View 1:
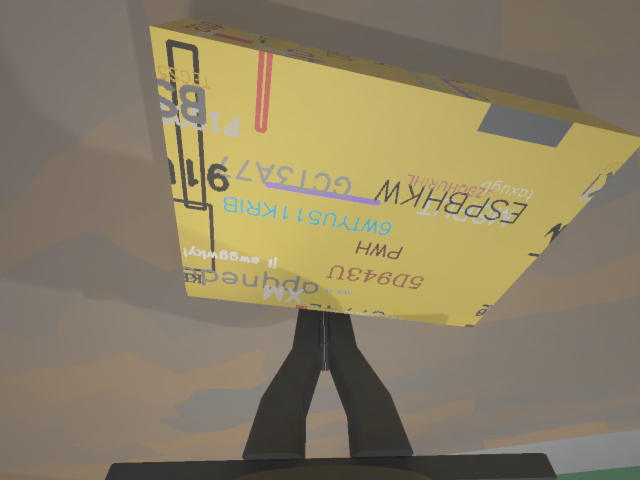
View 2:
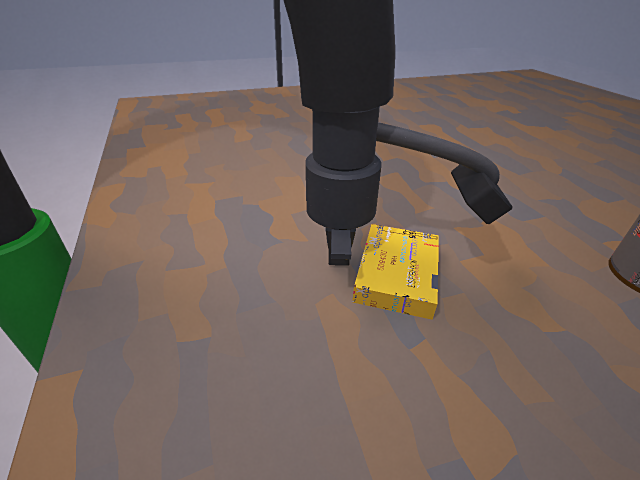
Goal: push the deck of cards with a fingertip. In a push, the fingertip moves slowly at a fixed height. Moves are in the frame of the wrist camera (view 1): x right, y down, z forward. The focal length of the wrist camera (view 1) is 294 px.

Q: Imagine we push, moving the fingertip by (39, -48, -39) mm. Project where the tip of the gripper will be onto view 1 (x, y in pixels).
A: (460, 189)

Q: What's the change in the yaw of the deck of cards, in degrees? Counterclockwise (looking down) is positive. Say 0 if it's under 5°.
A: 42

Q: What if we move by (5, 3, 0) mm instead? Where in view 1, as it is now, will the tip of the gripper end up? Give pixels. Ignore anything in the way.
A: (334, 324)

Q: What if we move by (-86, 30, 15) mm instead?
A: (141, 372)

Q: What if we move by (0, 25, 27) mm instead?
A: (323, 351)
